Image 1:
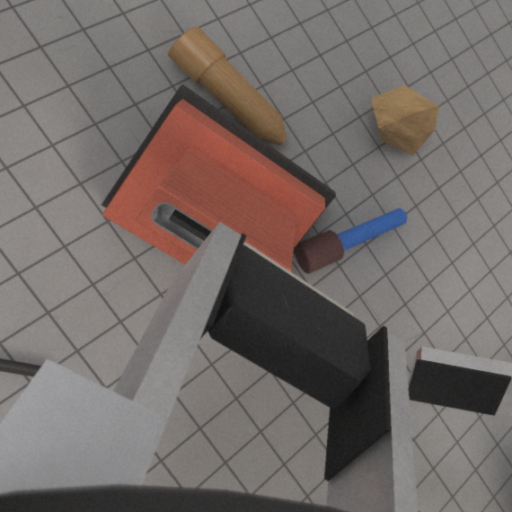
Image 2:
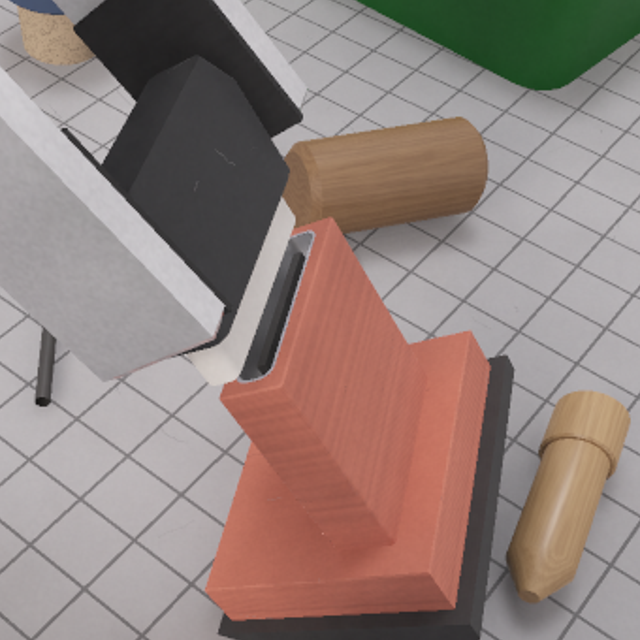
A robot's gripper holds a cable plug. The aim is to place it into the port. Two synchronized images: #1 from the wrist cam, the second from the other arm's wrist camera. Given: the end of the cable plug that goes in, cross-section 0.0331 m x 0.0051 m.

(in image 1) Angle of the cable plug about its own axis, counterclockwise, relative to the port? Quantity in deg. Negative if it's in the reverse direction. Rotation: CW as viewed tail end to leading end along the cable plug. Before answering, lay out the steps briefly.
Across its leading end, its midline runs from [234, 246] to [349, 321]
Matched to the port, that would run from [234, 247] to [349, 320]
So it's rolled about 1° clockwise
Final answer: -1
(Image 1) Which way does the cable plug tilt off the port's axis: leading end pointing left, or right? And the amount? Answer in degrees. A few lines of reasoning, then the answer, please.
Leading end at [294, 285]
20 mm back along its center line: [289, 334]
If it were straight, that would be at [290, 333]
The difference has a component of 1.3 px left
At about 4.97 px/mm, that's 1.3 / 4.97 = 0.3 mm
Its tail end leans asin(0.3 / 20) = 1° that way, so its leading end points right
Final answer: Right, 1°
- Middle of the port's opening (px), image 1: [215, 246]
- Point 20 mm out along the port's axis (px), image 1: [200, 284]
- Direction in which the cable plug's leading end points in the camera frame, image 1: [-0.07, -0.38, 0.92]
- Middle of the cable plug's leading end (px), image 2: [255, 297]
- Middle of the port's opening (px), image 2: [277, 303]
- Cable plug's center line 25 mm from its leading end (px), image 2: [154, 153]
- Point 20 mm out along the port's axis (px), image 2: [213, 209]
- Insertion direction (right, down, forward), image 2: [0.56, 0.63, 0.54]
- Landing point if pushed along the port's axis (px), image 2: [307, 372]
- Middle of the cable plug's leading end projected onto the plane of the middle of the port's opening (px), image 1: [296, 256]
